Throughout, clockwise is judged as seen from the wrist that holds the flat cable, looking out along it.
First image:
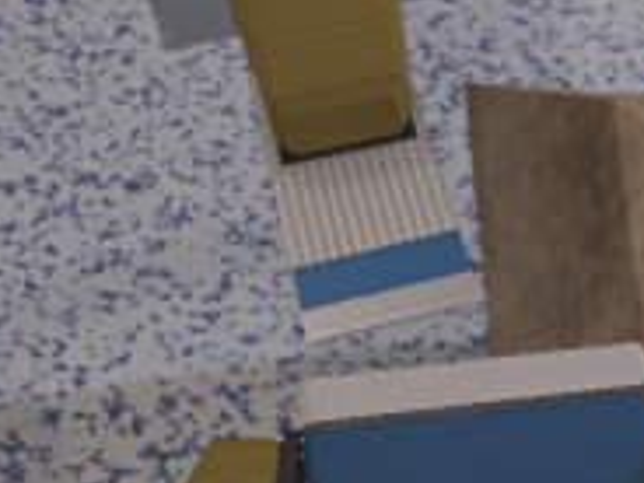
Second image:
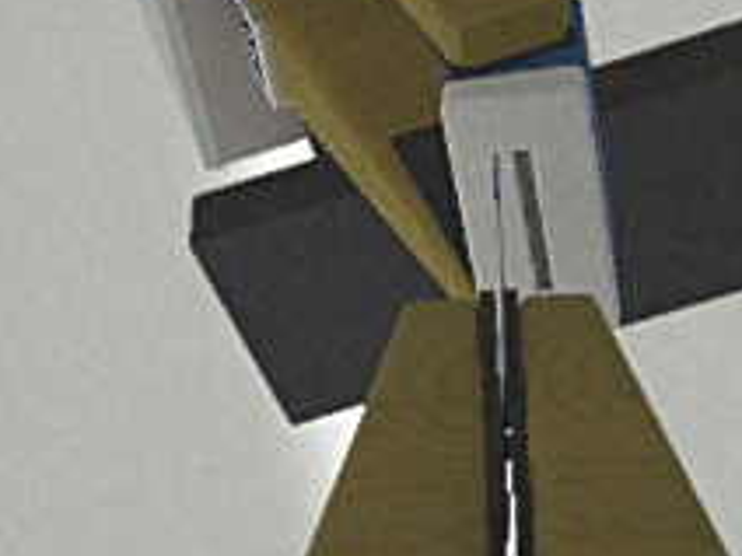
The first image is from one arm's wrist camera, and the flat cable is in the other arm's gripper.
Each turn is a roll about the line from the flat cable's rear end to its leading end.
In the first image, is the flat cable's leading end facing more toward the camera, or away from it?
toward
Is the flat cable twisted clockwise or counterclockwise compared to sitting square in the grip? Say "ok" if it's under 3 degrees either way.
ok
